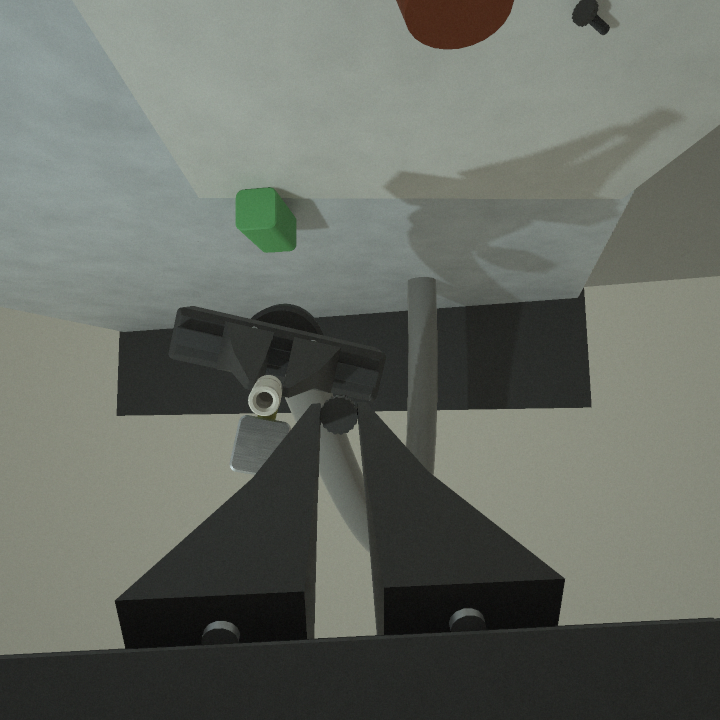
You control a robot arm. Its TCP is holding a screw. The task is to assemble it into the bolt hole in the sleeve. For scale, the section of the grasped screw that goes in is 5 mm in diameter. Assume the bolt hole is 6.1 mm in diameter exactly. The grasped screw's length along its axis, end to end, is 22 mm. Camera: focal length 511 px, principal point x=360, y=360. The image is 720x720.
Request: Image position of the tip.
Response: x=342, y=401

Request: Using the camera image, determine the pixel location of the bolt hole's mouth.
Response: x=264, y=400

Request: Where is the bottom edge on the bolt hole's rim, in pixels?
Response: x=264, y=409

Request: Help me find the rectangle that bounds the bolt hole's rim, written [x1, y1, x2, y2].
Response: [255, 392, 272, 409]

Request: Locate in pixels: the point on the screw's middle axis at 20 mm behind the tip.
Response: x=339, y=414

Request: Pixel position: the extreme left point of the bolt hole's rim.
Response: x=255, y=401

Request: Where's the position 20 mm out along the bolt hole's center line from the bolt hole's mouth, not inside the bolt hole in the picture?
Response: x=259, y=414

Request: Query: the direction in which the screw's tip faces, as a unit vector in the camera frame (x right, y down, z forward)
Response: [0.02, -0.13, 0.99]

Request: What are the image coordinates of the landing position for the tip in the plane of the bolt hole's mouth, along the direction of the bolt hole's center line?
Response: x=342, y=399

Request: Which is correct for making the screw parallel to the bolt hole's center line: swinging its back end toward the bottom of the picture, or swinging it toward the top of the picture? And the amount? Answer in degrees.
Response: 0°

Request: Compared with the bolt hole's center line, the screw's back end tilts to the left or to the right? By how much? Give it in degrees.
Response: left, 8°

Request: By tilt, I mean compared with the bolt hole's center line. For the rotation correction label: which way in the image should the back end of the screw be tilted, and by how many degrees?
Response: Right, 8°
